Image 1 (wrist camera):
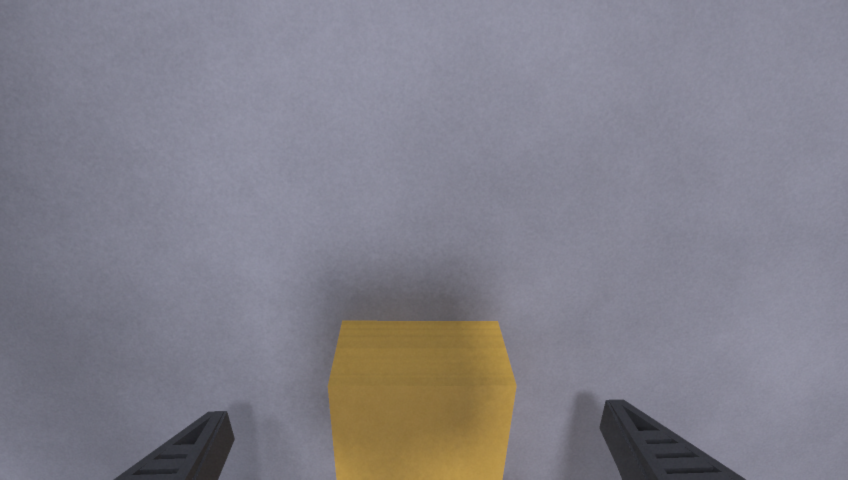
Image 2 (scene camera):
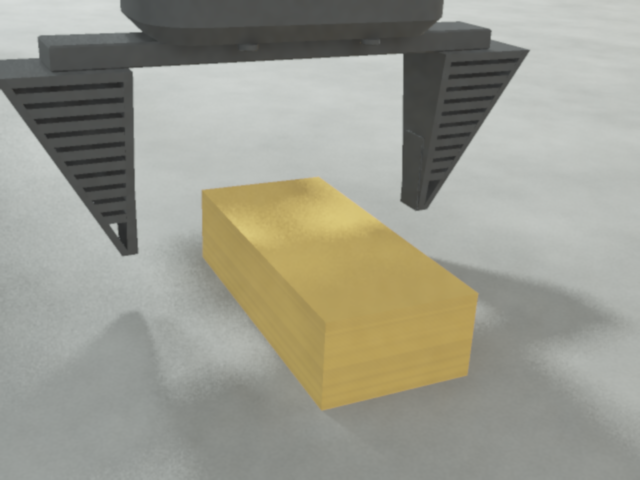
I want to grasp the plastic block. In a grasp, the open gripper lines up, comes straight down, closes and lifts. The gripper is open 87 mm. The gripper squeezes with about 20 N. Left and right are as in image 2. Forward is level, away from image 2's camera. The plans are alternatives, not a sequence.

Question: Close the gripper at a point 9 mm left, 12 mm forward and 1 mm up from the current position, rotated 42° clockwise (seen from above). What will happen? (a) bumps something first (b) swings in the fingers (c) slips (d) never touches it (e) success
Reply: c

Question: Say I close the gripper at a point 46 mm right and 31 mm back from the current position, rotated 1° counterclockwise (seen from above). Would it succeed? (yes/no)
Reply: no

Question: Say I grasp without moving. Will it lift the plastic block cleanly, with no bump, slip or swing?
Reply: Yes

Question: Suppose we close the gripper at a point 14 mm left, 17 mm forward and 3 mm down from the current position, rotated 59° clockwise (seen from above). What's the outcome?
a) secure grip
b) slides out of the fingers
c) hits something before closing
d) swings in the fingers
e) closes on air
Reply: c

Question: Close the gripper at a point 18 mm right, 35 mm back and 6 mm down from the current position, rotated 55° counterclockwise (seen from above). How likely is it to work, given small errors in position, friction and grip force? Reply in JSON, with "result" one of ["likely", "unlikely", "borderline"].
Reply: {"result": "borderline"}

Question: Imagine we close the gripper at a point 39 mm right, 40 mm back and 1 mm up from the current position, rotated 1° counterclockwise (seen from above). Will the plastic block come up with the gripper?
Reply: Yes

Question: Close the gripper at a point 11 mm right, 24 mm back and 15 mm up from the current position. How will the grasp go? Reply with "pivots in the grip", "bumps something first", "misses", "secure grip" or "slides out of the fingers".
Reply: misses

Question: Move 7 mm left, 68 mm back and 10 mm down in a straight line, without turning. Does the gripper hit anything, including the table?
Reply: Yes.

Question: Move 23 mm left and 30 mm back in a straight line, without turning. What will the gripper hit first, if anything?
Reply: The plastic block

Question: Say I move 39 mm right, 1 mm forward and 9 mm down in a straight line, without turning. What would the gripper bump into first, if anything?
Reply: The plastic block
